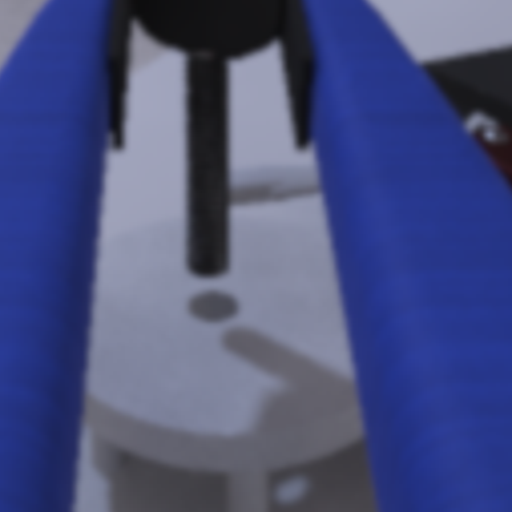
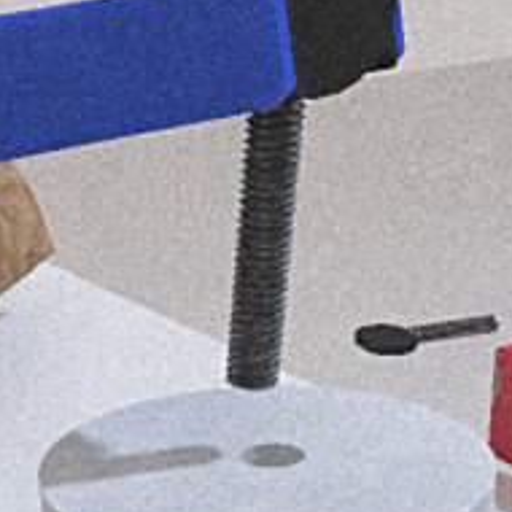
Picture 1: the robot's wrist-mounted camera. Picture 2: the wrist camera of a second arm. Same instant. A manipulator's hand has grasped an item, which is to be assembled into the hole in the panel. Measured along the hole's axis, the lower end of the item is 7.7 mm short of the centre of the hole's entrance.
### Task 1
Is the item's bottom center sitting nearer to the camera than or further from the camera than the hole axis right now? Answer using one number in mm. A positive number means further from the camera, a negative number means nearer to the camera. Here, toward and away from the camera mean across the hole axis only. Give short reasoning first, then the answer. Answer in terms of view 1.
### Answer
View 1: bottom at (207, 269), hole at (213, 306)
View 2: bottom at (251, 382), hole at (272, 455)
Let g be the gap along the axis, d the offset away from view 1's camera, and s the offset to the right in view 1
s ≈ -0.7 mm
In view 1 it looks 4.7 mm out along the axis: 0.82 g + 0.57 d = 4.7
In view 2 it looks -2.2 mm across the axis (right is positive): 0.86 d - 0.51 s = -2.2
Solving: g = 7.8 mm, d = -3.0 mm
Answer: -3.0

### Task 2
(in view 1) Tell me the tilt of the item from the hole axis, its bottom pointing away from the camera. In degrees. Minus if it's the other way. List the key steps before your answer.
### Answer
Bottom at (207, 269)
30 mm back along its center line: (206, 48)
If it were straight, that would be at (209, 56)
The difference has a component of 9.0 px further from the camera
At about 3.01 px/mm, that's 9.0 / 3.01 = 3.0 mm
Its top leans asin(3.0 / 30) = 6° that way, so its bottom points nearer to the camera
Answer: -6

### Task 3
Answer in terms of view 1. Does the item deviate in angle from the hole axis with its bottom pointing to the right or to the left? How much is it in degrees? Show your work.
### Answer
Bottom at (207, 269)
30 mm back along its center line: (206, 48)
If it were straight, that would be at (209, 56)
The difference has a component of 2.6 px to the left
At about 8.07 px/mm, that's 2.6 / 8.07 = 0.3 mm
Its top leans asin(0.3 / 30) = 1° that way, so its bottom points to the right
Answer: right, 1°
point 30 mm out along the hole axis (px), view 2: (271, 175)
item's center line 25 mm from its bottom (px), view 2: (272, 146)
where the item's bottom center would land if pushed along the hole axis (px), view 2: (252, 448)
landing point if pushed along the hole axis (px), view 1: (207, 319)
